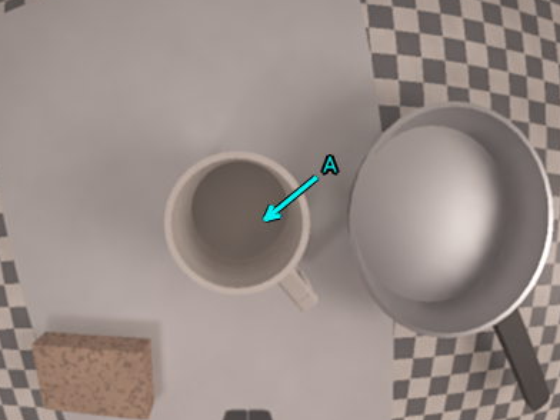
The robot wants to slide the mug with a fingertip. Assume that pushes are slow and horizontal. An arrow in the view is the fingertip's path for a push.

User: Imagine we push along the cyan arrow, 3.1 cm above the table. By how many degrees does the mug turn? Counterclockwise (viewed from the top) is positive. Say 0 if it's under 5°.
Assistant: -6
